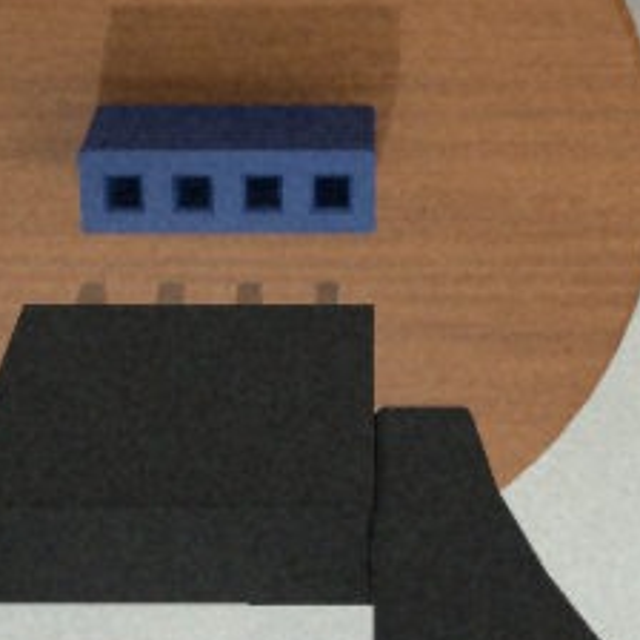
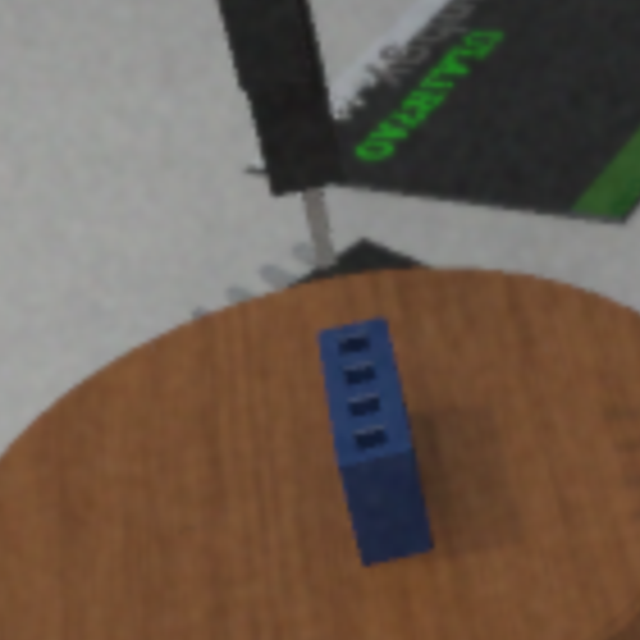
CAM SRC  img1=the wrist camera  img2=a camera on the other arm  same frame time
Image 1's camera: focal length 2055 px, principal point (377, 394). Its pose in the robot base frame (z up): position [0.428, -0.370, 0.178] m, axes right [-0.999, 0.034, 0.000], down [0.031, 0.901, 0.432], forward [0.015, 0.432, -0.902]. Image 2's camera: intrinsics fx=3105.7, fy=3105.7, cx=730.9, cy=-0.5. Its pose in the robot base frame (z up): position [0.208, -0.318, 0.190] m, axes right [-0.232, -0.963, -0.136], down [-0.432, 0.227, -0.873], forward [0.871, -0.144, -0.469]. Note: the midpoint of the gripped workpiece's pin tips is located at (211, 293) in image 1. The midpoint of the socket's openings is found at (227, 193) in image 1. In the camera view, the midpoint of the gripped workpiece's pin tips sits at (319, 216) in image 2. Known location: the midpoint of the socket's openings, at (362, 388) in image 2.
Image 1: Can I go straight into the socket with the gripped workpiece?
Yes. It's lined up and straight, so guide it straight in.
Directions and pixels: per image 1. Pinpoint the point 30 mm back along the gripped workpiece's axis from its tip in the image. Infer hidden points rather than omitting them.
(169, 517)
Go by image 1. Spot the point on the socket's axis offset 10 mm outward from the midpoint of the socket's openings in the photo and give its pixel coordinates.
(217, 243)
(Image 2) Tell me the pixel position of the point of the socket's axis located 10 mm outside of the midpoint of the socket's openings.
(340, 295)
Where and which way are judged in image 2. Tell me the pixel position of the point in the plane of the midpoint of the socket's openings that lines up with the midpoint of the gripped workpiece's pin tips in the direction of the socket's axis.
(360, 390)
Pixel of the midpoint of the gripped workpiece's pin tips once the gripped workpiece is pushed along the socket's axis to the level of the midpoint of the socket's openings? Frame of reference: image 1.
(229, 195)
